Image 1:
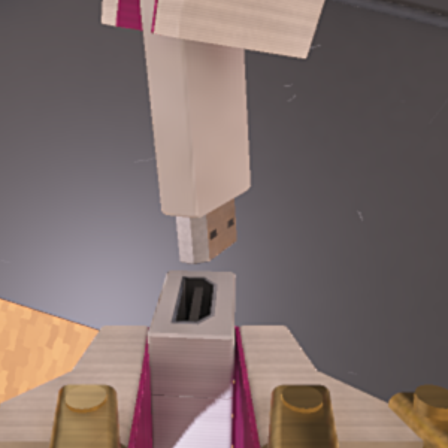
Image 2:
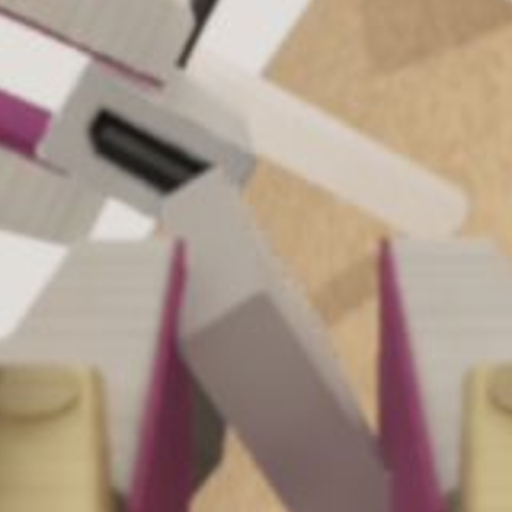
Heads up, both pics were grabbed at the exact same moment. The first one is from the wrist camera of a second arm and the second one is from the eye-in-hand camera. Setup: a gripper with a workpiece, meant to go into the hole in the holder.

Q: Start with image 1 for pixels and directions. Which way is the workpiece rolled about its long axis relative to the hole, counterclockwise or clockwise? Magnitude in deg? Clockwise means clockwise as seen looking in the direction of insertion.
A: Clockwise, 27.2 degrees
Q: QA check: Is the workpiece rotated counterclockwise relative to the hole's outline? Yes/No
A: No
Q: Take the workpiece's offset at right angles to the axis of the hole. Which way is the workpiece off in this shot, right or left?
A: It's off to the right.
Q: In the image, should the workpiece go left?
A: Yes
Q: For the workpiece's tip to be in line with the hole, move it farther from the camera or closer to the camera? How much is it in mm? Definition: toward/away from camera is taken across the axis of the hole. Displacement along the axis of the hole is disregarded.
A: Closer, 11.7 mm
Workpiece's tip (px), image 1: (212, 249)
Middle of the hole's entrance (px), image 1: (196, 298)
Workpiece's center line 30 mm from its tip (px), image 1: (199, 74)
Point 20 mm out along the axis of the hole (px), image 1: (196, 175)
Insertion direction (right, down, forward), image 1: [0.00, 0.95, 0.31]
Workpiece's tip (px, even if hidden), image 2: (233, 235)
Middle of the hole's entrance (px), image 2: (147, 157)
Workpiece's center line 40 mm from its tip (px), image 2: (281, 388)
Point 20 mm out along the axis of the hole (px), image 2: (141, 216)
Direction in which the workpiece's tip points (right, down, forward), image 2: [-0.11, -0.07, 0.99]
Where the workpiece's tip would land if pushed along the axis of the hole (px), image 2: (231, 224)
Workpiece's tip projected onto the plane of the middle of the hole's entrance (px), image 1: (212, 268)
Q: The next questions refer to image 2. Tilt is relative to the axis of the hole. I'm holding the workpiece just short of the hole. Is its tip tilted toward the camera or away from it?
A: Away from the camera.
